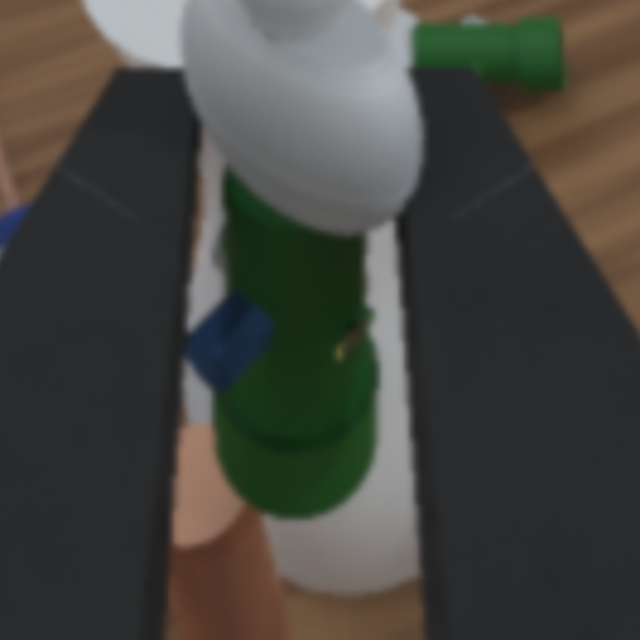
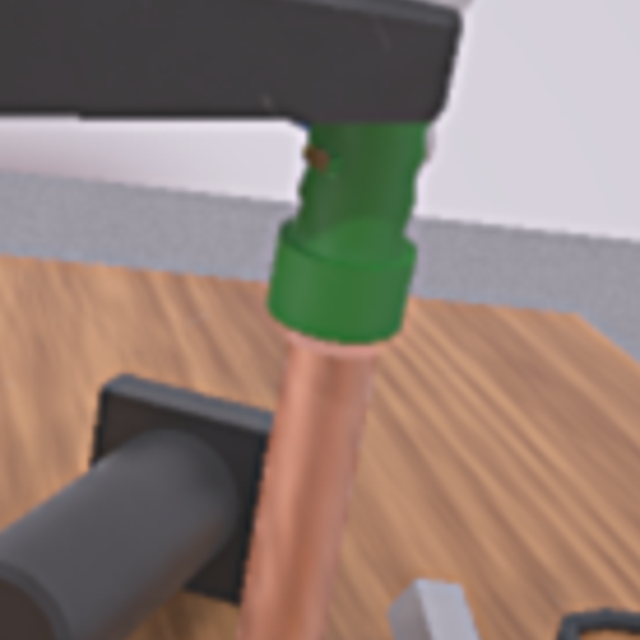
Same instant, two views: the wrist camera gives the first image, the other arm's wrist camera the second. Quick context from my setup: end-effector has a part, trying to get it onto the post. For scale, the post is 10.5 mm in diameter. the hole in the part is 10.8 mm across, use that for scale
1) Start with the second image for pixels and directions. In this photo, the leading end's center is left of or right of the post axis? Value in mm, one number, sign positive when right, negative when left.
-0.5
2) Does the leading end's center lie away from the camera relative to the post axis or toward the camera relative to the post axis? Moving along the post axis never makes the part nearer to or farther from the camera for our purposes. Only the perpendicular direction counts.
toward
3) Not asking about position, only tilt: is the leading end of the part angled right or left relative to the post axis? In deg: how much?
left, 1°
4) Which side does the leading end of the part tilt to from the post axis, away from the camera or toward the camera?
away
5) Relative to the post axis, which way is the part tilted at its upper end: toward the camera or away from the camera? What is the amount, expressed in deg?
toward, 9°
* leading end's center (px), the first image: x=295, y=432
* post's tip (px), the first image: x=194, y=482
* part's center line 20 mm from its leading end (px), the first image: x=295, y=274
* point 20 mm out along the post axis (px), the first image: x=152, y=336
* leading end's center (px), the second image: x=333, y=315
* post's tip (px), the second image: x=333, y=343
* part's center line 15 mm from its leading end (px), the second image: x=358, y=185
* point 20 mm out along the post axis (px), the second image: x=364, y=171
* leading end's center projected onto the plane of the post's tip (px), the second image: x=324, y=367
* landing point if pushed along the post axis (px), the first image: x=305, y=474
